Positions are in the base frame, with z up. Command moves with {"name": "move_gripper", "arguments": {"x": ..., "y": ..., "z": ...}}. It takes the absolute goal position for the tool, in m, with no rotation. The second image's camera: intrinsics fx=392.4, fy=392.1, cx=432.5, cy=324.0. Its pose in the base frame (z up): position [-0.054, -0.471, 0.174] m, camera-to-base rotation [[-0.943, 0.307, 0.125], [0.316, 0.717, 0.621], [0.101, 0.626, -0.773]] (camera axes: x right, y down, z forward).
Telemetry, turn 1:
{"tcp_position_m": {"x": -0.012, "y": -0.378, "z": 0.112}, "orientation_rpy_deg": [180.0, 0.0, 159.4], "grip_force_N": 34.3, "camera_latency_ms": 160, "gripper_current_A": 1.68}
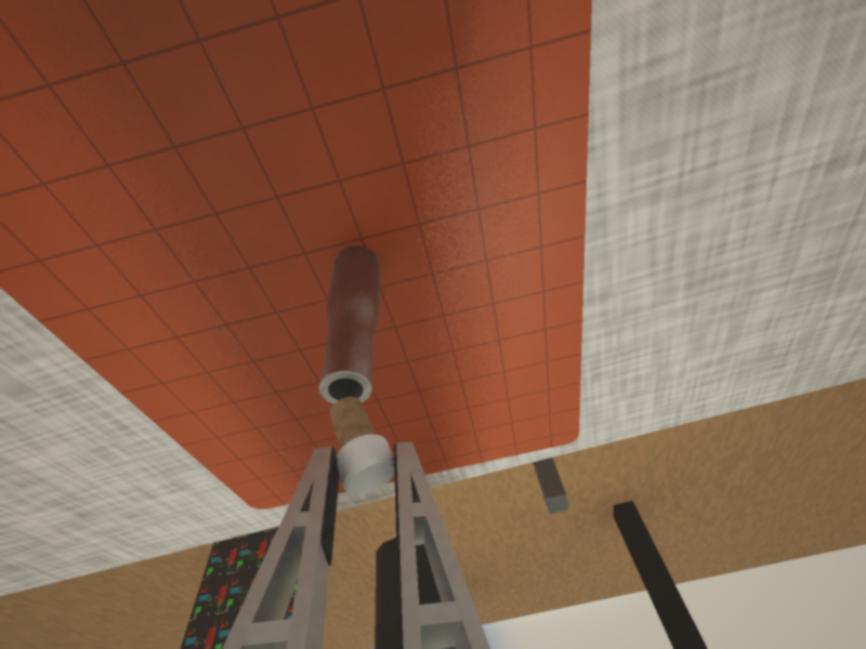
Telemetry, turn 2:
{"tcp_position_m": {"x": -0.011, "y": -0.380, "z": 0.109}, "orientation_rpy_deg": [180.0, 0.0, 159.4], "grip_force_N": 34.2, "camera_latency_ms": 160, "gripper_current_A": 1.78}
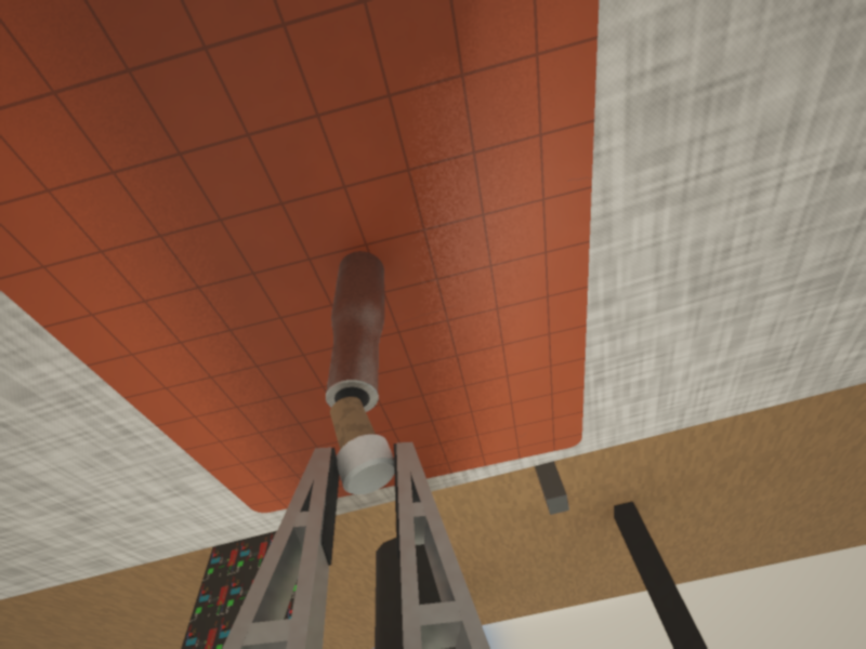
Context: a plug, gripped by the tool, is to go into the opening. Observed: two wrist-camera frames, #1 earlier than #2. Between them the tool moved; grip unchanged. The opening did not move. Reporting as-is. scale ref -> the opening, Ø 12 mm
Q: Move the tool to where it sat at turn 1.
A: {"name": "move_gripper", "arguments": {"x": -0.012, "y": -0.378, "z": 0.112}}
